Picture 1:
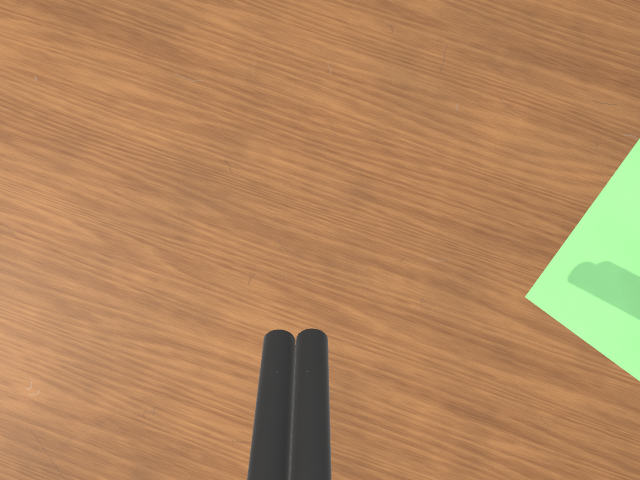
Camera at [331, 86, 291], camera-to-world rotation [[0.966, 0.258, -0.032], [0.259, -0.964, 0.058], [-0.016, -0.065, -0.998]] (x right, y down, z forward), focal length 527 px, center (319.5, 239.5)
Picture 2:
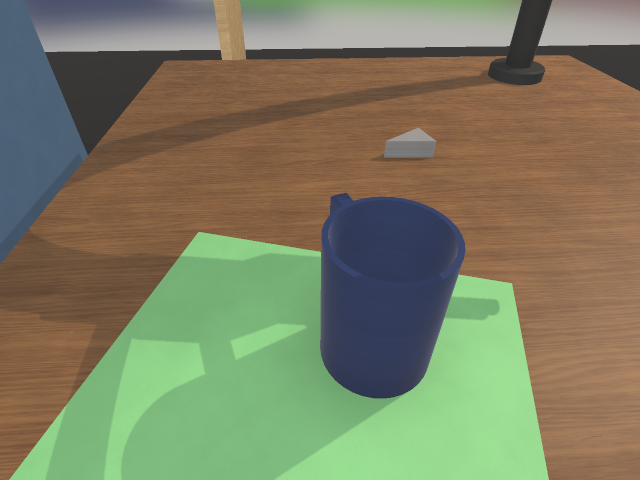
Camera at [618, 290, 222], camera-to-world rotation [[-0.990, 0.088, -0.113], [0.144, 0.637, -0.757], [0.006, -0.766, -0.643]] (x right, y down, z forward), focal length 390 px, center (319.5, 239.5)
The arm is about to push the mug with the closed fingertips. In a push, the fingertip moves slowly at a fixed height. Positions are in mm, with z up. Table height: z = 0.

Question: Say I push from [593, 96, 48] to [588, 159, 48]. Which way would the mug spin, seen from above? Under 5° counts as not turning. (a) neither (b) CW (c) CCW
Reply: c
